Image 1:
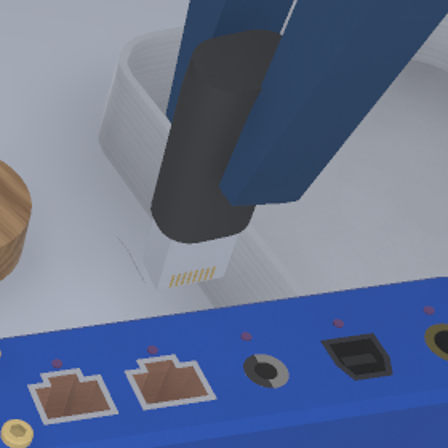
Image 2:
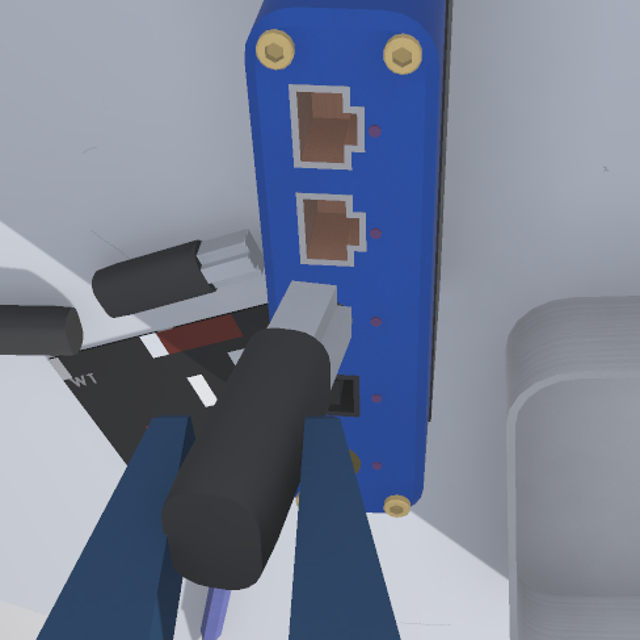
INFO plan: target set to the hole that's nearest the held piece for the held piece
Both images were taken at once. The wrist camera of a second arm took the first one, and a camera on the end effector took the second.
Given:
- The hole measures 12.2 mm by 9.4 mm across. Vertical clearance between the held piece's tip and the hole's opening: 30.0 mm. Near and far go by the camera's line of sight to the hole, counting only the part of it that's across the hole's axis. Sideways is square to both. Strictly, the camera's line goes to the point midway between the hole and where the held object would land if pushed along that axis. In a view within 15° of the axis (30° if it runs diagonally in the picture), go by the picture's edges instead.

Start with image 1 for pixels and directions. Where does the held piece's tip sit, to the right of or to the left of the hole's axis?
left

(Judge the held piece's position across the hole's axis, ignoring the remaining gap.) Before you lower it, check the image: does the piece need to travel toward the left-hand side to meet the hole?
No

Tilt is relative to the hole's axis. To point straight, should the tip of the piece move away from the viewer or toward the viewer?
toward

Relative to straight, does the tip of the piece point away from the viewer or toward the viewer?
away

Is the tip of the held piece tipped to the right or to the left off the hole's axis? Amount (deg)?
right, 2°

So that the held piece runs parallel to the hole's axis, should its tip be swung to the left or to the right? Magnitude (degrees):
left, 2°
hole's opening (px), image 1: (170, 385)
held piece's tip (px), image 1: (182, 269)
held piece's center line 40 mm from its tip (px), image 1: (233, 103)
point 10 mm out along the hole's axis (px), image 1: (184, 351)
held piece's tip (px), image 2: (315, 316)
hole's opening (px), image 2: (325, 230)
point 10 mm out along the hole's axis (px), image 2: (318, 264)
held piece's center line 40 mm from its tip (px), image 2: (234, 493)
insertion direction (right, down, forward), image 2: [0.08, -0.68, 0.73]
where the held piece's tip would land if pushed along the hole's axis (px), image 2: (338, 206)
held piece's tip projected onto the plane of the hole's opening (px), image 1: (140, 379)

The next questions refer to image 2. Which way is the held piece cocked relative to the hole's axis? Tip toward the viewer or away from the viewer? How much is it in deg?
away, 6°

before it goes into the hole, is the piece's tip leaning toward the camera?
no

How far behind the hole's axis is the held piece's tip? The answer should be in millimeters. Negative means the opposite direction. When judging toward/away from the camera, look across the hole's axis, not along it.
-5.4

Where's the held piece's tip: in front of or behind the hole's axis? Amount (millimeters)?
in front, 5.4 mm
